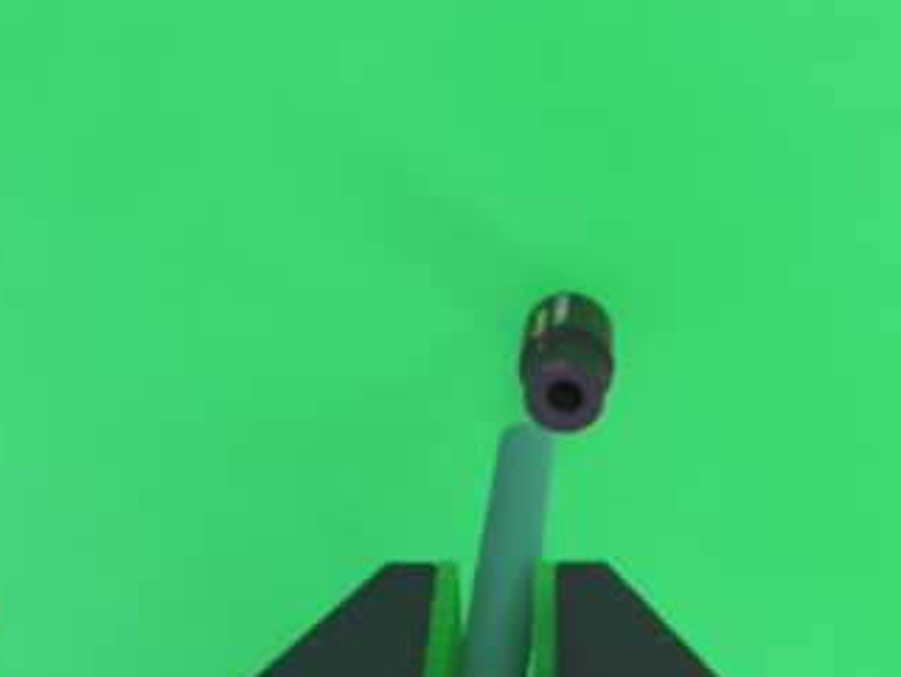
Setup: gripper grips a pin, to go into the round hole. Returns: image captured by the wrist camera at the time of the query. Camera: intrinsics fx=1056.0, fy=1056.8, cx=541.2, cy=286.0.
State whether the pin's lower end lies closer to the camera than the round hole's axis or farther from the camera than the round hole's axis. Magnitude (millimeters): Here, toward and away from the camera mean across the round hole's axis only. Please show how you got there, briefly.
Tip at (526, 443), round hole at (564, 398)
Gap along the axis ≈ 76.5 mm
Pushed straight in, it lands at (551, 243)
Its miss has a component of 152.9 px closer to the camera
Scale that way ≈ 4.51 px/mm
Offset = 152.9 / 4.51 = 33.9 mm
Answer: closer, 33.9 mm

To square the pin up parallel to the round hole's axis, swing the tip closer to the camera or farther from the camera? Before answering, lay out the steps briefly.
If it were straight, the pin would be seen about 31° from end-on
It's seen about 44° from end-on
Its tail end leans 44 - 31 = 13° farther from the camera, so its tip points closer to the camera
Answer: farther
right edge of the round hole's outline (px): (582, 399)
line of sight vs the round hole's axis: 28 degrees
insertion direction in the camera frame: [0.05, -0.38, 0.92]
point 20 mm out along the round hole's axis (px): (560, 447)
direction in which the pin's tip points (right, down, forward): [0.09, -0.57, 0.82]
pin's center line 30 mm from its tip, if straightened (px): (508, 593)
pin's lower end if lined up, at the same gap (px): (547, 654)
